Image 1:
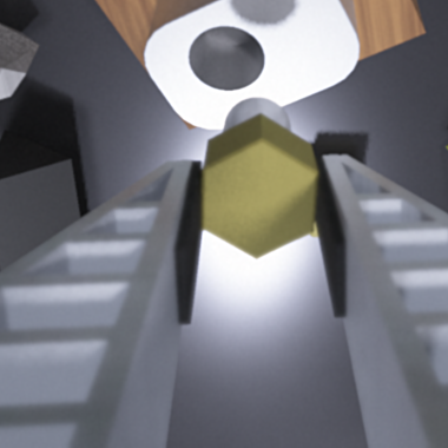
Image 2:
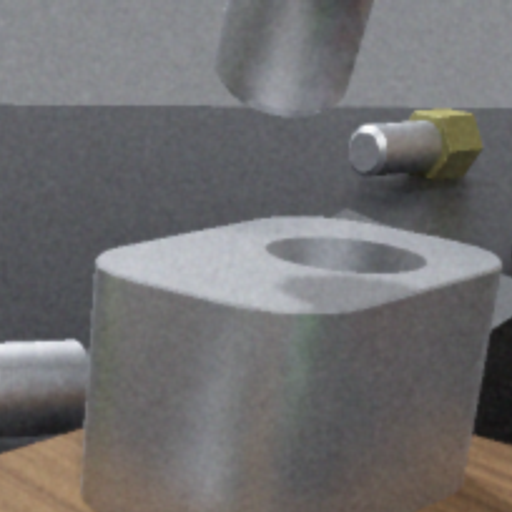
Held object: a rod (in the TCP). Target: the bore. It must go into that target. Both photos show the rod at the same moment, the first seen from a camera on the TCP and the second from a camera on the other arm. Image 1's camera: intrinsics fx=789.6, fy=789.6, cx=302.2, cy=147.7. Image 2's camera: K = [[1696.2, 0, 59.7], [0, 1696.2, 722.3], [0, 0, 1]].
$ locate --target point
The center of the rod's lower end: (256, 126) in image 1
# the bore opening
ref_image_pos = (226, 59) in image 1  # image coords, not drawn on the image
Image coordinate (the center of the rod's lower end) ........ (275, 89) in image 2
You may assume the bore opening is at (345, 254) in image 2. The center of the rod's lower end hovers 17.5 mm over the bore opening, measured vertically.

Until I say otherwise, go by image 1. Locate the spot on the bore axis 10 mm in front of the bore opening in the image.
(224, 82)
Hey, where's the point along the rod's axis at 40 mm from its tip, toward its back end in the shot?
(258, 185)
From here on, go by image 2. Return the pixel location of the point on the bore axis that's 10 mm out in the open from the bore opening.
(357, 167)
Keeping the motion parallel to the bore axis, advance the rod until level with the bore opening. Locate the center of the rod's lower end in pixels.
(258, 242)
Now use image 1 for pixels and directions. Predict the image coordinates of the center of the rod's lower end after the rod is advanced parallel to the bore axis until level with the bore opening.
(258, 85)
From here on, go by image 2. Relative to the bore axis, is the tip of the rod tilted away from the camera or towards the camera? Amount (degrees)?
away, 19°
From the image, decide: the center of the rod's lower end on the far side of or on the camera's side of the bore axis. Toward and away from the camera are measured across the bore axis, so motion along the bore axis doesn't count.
far side
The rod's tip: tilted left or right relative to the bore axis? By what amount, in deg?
left, 9°
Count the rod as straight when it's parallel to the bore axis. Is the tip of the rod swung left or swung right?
It's swung left.
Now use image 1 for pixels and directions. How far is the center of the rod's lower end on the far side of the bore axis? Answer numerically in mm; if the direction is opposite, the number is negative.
6.8
